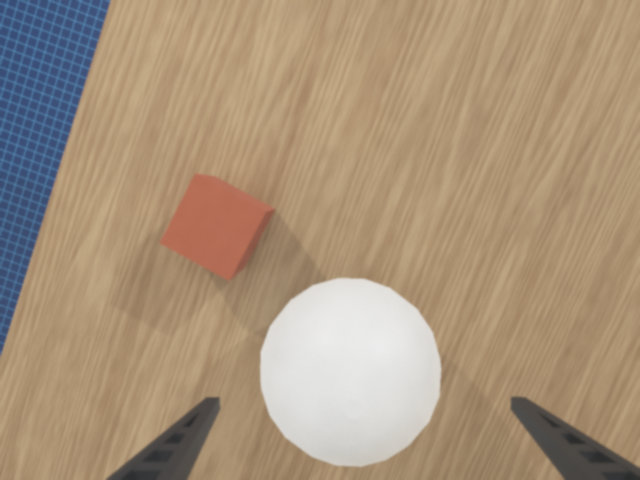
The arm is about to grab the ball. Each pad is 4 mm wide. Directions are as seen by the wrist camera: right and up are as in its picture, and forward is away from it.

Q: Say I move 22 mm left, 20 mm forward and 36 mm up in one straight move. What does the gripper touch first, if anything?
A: Nothing
